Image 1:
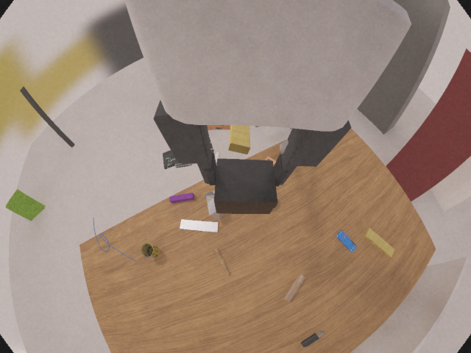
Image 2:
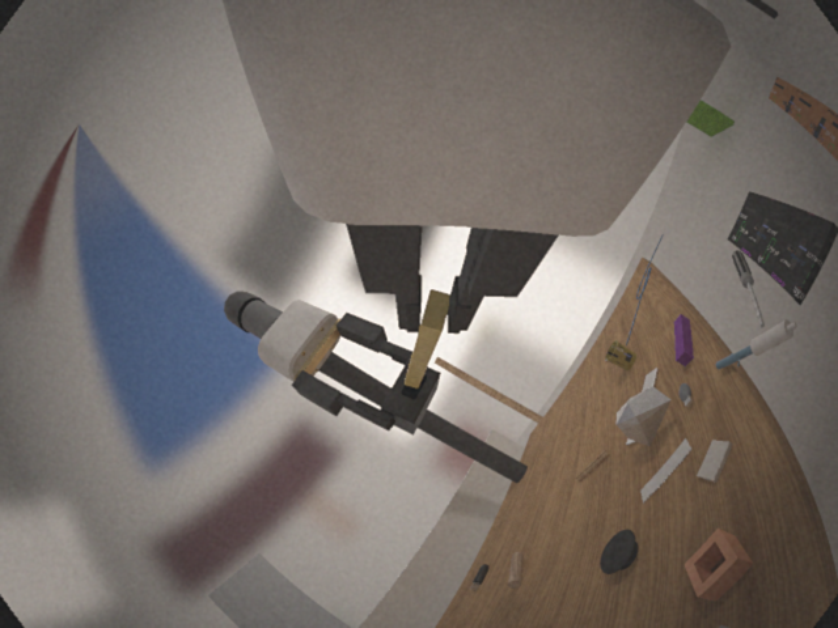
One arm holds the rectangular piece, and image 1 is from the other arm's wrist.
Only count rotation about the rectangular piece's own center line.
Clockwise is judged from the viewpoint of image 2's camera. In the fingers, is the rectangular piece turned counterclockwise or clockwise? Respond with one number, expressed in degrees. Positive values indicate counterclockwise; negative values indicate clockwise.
-13
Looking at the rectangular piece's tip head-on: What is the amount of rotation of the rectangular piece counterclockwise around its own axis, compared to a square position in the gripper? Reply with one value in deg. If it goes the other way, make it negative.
+13
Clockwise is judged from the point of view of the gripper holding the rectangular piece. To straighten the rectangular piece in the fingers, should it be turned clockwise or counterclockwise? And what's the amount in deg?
counterclockwise, 13°
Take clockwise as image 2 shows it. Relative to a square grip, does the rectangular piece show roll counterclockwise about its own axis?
no
